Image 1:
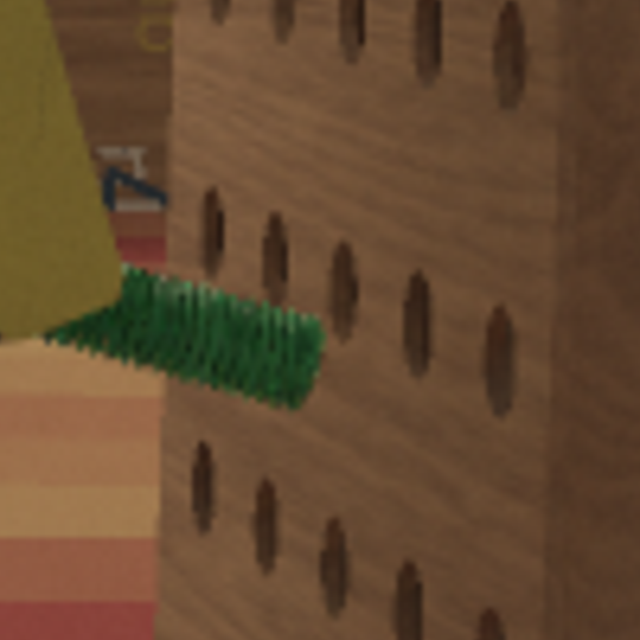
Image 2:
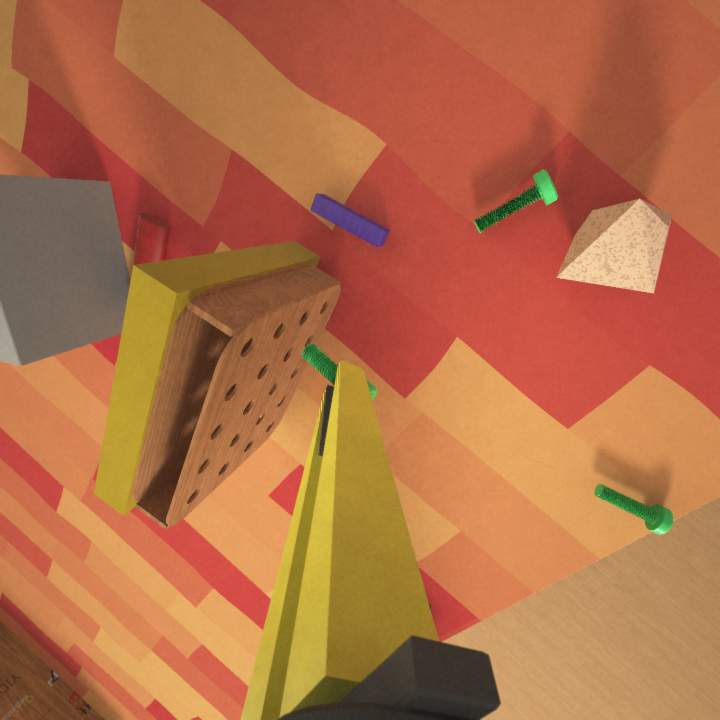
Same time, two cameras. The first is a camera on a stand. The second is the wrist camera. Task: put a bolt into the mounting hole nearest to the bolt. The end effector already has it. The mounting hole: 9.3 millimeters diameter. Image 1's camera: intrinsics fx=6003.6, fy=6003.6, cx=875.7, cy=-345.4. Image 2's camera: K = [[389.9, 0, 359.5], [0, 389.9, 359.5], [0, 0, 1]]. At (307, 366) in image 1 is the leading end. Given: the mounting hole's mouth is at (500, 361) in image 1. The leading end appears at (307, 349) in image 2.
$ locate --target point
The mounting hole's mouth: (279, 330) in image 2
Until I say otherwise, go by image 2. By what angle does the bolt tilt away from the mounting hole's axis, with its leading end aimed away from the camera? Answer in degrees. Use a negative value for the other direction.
14
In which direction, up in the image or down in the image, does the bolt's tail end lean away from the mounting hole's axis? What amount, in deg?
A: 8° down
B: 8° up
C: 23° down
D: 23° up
A
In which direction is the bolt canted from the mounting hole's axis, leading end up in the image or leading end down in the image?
Up
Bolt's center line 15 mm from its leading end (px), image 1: (130, 315)
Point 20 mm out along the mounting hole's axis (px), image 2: (316, 353)
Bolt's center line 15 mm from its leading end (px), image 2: (330, 370)
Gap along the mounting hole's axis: 15.8 mm
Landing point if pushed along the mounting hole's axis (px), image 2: (279, 331)
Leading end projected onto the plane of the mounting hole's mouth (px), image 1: (497, 364)
